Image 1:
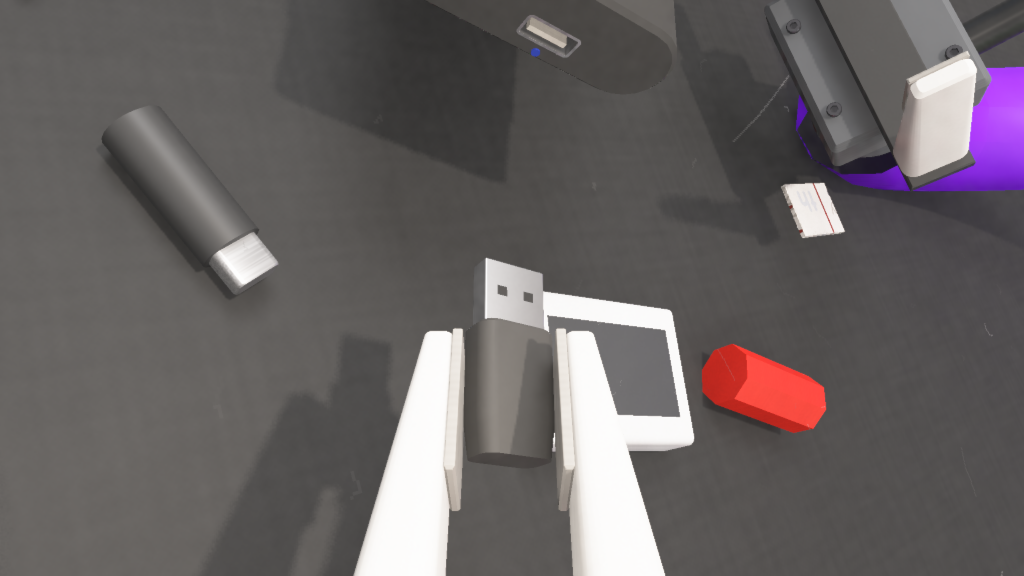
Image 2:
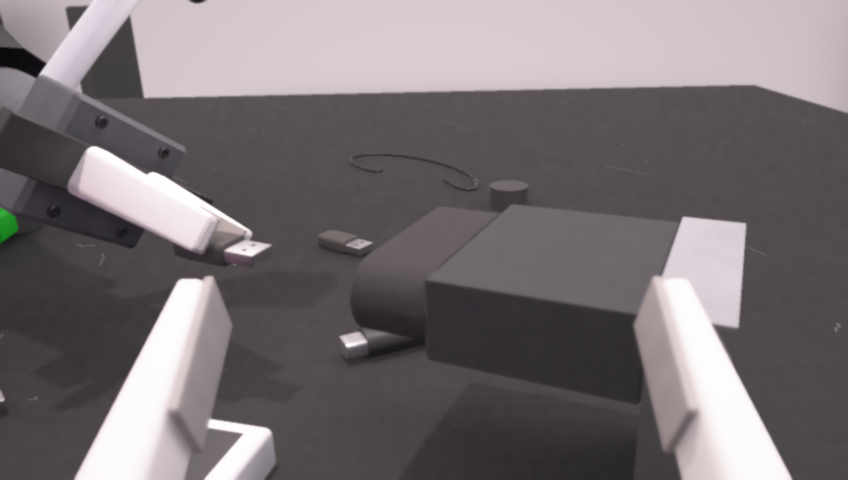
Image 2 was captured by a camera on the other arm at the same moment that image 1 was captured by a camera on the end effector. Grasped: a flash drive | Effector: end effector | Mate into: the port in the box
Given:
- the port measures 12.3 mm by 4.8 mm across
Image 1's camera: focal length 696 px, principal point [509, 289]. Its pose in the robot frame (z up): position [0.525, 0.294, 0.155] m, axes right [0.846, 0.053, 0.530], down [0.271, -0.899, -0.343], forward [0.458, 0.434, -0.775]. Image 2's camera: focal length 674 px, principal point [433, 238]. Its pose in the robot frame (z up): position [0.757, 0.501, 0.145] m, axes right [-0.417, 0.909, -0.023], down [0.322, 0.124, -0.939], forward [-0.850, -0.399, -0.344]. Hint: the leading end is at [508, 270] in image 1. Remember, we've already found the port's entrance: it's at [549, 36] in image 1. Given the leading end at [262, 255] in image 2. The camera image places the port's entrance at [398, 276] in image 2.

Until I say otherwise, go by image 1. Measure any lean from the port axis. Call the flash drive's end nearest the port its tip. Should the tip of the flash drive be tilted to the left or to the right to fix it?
The tip should be tilted to the right.
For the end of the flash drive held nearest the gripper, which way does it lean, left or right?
right
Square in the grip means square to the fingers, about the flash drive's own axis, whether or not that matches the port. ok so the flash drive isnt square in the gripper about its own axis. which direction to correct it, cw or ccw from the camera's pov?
ccw
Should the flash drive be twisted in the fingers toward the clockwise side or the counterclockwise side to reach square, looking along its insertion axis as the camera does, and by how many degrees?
the counterclockwise side, 31 degrees
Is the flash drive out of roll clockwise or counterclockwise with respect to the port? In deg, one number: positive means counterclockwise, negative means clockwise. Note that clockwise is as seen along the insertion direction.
1
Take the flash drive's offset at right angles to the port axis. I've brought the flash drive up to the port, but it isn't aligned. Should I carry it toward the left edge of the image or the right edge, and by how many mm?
The right edge, 5.7 mm
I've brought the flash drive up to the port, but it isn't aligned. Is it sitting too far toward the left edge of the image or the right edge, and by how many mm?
The left edge, 5.7 mm
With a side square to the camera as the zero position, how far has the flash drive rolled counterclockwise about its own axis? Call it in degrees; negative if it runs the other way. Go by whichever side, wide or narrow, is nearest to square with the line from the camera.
-31
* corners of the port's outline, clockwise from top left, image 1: [531, 16], [578, 42], [565, 55], [518, 31]
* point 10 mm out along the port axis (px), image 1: [547, 72]
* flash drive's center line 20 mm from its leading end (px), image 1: [509, 376]
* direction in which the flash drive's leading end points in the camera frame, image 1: [0.00, -0.90, 0.44]
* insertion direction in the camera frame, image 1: [0.05, -0.90, 0.43]
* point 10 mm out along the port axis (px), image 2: [370, 271]
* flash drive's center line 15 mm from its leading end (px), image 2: [227, 249]
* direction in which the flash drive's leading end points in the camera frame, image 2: [0.93, 0.14, -0.35]
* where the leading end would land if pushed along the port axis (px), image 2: [405, 279]
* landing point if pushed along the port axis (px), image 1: [522, 36]
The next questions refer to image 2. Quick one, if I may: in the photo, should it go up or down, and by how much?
Up, 0.7 mm
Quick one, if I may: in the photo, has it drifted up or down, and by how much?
Down, 0.7 mm
